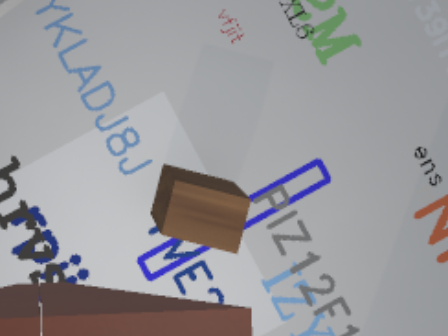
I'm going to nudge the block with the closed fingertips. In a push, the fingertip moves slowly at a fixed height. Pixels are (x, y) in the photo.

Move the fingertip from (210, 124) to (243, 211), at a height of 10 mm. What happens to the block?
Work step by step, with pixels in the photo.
In the photo, it goes mostly down.
The center of mass is at (198, 206).
The push's line passes right of the center of mass.
Pushing down, right of the center of mass, turns it clockwise.
Answer: It slides, and turns clockwise by about 30° (seen from above).
